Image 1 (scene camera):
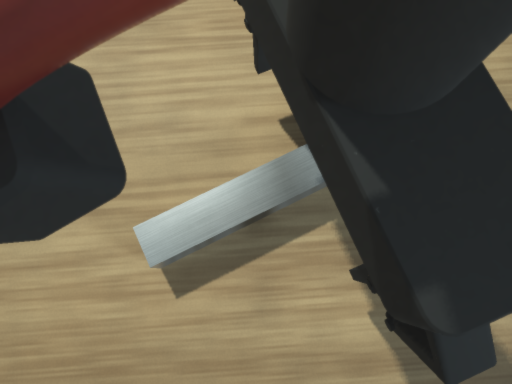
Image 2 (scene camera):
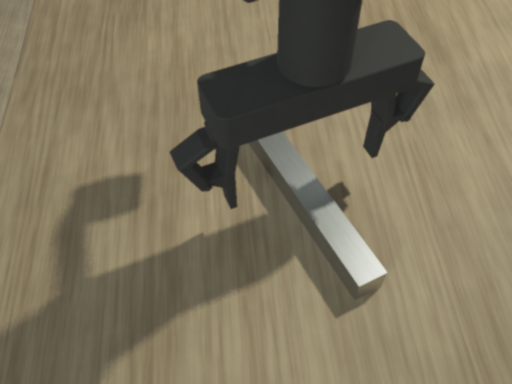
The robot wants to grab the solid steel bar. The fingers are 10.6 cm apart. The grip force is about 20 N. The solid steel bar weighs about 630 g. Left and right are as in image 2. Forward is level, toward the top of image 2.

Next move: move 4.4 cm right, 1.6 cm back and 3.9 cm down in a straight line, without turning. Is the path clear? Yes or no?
No
